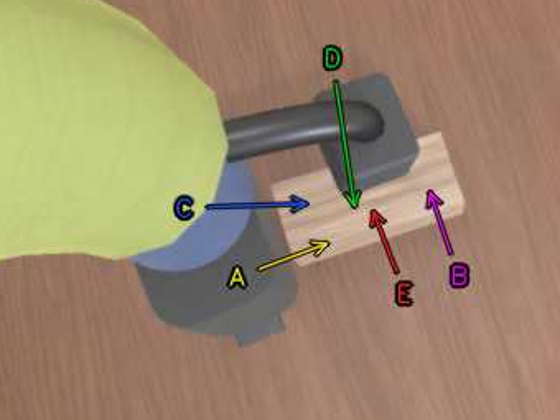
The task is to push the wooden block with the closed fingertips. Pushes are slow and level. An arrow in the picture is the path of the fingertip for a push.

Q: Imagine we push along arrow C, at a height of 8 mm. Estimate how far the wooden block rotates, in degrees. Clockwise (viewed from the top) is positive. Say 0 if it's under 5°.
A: 0

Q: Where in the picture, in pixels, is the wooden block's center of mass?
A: [369, 200]

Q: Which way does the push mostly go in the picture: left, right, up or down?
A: right
